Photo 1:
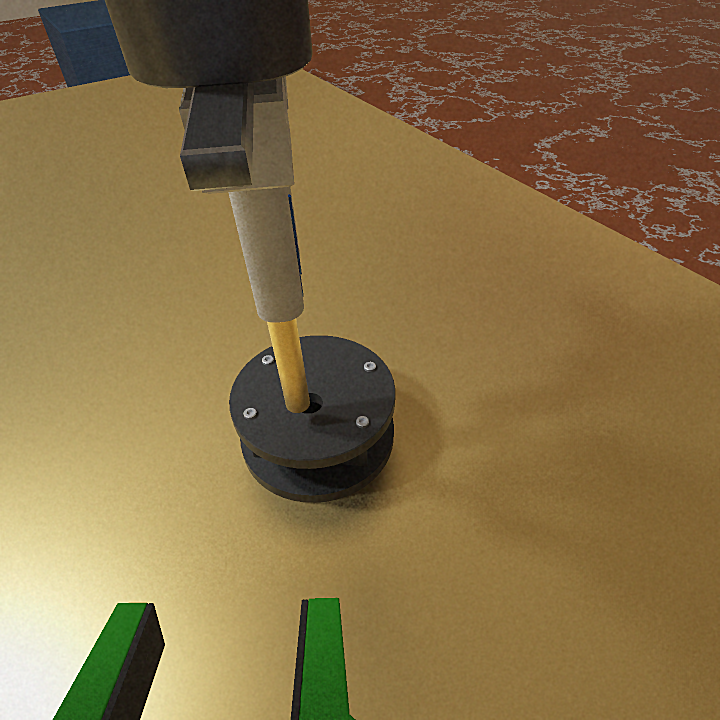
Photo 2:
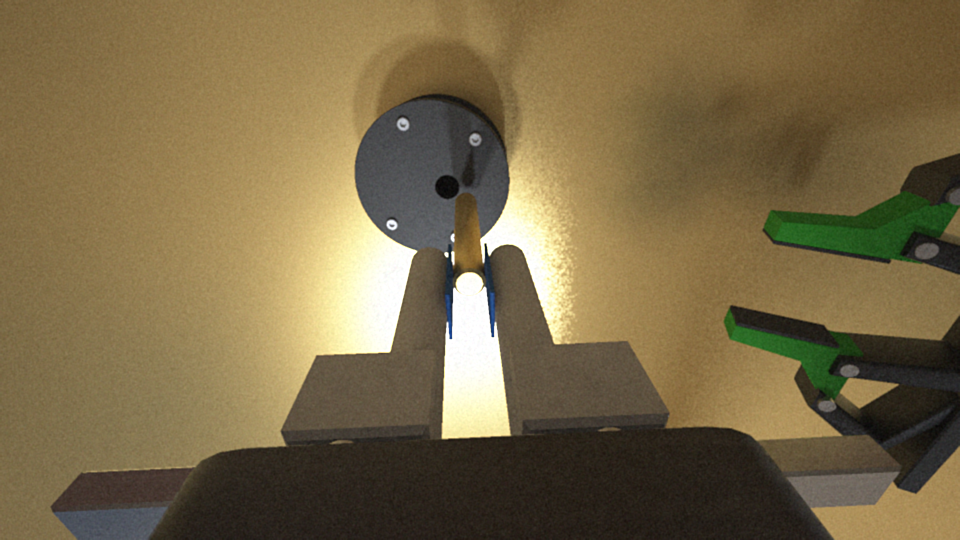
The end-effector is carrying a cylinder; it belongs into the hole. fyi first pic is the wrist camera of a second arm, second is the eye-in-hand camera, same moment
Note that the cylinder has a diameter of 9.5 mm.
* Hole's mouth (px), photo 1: [309, 403]
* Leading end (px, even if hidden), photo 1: [298, 404]
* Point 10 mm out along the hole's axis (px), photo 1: [307, 387]
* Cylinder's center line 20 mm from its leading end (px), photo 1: [292, 373]
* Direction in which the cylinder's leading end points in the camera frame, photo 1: [0.03, 0.65, 0.76]
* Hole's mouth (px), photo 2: [447, 187]
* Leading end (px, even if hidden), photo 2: [465, 202]
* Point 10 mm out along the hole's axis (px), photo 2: [444, 193]
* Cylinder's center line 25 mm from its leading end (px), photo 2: [466, 223]
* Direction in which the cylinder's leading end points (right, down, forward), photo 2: [-0.03, -0.48, 0.88]
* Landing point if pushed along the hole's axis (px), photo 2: [467, 195]
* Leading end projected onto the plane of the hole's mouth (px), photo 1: [300, 420]
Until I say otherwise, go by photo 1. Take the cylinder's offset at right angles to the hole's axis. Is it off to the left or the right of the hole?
left
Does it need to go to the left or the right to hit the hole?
right
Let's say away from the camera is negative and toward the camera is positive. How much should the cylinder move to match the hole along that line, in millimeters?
-8.8 mm
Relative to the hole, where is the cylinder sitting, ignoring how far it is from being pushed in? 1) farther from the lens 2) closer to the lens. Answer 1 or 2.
2
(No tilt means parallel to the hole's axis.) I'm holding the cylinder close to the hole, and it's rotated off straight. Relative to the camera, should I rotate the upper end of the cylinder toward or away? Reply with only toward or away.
away
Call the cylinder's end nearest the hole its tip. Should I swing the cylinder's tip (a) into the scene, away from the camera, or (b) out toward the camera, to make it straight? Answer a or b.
b
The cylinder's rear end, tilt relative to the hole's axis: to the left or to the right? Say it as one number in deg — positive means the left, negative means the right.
1
